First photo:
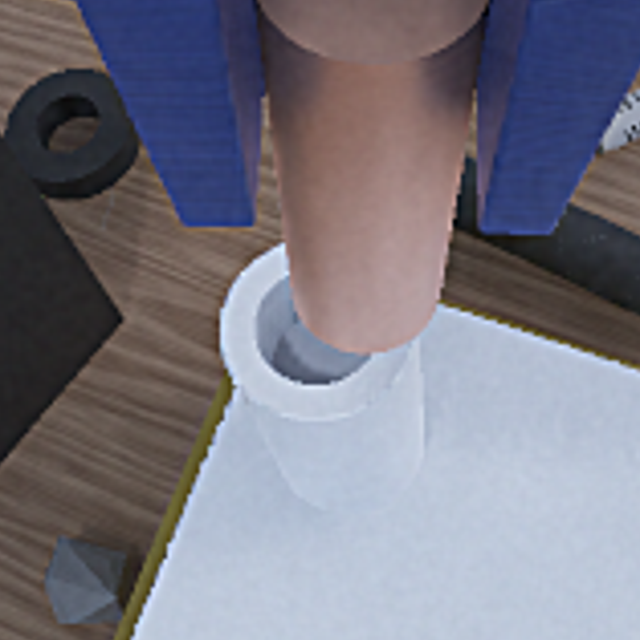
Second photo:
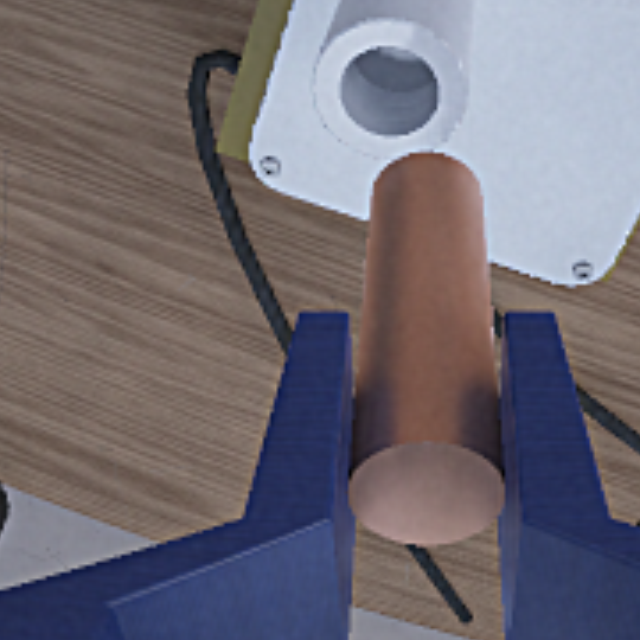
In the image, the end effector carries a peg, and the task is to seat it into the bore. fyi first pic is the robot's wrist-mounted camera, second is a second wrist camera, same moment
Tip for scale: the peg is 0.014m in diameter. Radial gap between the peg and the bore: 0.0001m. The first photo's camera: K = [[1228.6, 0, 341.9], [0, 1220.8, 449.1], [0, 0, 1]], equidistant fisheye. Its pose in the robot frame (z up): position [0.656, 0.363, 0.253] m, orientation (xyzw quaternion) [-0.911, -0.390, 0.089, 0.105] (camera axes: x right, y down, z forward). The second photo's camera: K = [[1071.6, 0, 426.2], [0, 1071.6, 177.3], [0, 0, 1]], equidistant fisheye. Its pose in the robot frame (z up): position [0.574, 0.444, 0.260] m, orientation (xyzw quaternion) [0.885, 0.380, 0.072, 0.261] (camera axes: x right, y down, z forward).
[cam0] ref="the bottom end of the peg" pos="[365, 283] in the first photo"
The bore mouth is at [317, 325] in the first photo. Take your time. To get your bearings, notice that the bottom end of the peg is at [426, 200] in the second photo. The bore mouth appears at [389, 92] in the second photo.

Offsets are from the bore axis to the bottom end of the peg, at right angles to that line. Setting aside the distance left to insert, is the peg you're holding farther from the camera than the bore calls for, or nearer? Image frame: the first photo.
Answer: Nearer
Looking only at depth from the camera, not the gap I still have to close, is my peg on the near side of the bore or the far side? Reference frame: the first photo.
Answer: It's on the near side.
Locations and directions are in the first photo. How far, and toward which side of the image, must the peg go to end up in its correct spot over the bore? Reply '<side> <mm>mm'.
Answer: left 5.7mm
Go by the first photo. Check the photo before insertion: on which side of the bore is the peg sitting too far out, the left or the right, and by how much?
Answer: The right, 5.7 mm
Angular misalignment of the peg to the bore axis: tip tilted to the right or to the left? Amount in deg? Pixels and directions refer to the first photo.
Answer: 4° left
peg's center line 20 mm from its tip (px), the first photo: [368, 186]
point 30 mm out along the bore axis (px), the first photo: [283, 205]
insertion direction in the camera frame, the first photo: [0.08, 0.26, 0.96]
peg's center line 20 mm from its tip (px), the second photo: [426, 298]
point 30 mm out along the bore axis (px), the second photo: [362, 208]
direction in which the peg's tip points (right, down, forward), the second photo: [0.00, -0.52, 0.85]
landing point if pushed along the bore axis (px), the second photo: [437, 119]
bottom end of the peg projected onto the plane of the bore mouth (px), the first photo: [377, 359]
